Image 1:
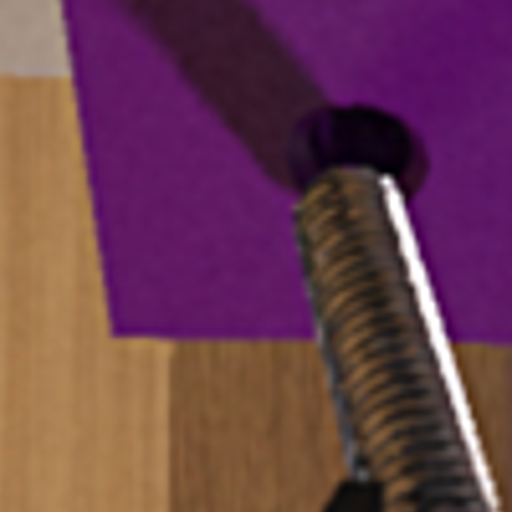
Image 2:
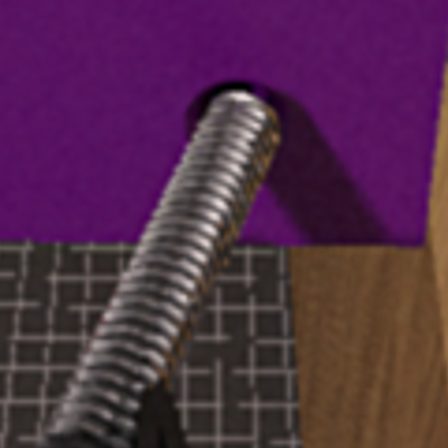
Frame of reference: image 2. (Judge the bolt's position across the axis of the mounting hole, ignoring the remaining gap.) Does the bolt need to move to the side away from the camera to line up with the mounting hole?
Yes
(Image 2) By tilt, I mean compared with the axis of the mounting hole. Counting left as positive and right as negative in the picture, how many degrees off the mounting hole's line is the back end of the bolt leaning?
21°
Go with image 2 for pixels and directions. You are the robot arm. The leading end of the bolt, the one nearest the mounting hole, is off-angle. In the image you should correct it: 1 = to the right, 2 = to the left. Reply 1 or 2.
2
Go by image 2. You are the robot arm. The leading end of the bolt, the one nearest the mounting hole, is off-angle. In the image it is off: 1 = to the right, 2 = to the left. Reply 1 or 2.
1
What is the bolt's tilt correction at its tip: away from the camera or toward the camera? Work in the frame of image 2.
The tip needs 3° away from the camera.
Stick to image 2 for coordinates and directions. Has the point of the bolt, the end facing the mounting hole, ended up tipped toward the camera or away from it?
Toward the camera
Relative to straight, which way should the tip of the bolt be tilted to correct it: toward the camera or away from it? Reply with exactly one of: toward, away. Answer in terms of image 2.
away
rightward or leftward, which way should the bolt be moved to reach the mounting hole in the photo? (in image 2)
leftward
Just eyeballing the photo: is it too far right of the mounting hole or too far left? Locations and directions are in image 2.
It's too far right.
